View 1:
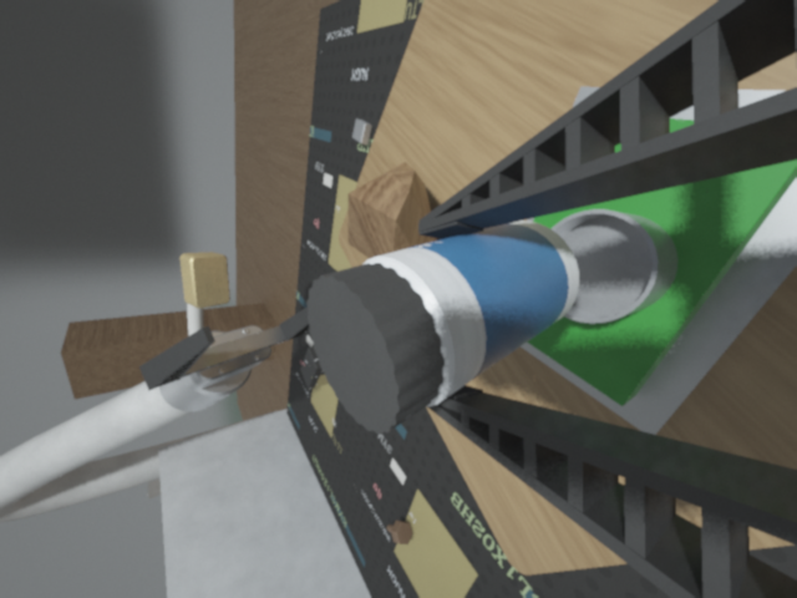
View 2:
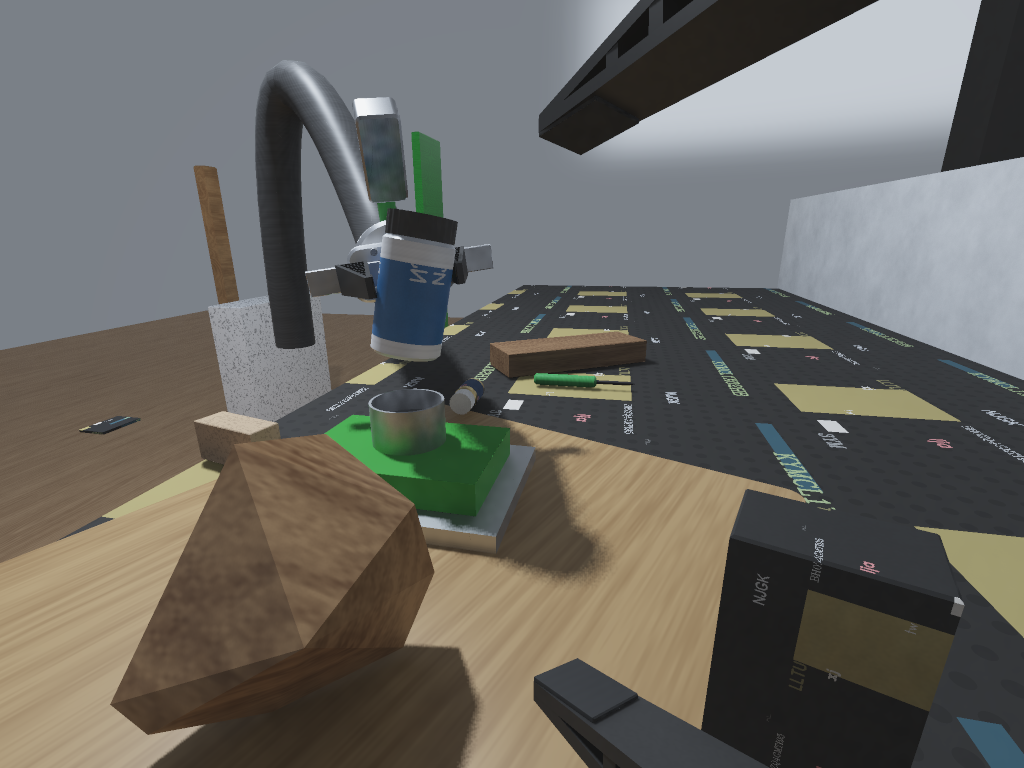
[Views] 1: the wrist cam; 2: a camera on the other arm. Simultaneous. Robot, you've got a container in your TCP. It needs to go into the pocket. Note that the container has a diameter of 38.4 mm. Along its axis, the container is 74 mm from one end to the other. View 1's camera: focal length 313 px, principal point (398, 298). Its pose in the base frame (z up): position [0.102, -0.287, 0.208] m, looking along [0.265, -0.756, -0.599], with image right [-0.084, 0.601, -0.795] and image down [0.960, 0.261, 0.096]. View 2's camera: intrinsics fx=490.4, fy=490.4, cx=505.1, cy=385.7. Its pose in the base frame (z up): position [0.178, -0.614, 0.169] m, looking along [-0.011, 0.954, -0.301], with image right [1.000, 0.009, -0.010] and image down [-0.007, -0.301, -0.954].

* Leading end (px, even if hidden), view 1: (524, 274)
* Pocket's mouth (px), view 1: (587, 267)
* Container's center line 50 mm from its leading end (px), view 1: (424, 319)
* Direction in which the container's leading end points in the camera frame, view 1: [0.76, -0.29, 0.58]
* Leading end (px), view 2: (405, 353)
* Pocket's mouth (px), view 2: (406, 400)
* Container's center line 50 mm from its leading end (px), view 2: (417, 262)
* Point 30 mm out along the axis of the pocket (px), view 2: (403, 350)
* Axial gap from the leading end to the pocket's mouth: 30 mm
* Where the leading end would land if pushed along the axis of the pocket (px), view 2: (409, 404)
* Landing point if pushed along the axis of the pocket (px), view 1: (564, 271)

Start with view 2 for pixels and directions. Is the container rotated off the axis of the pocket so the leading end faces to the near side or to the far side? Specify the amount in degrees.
Near side, 1°

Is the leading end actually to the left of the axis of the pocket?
No

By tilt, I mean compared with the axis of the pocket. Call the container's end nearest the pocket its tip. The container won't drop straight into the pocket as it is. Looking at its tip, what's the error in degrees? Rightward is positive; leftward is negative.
-11°

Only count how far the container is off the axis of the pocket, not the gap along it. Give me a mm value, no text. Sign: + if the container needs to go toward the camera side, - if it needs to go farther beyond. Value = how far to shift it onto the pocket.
-9

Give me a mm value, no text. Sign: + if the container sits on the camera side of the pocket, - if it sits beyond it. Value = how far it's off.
9
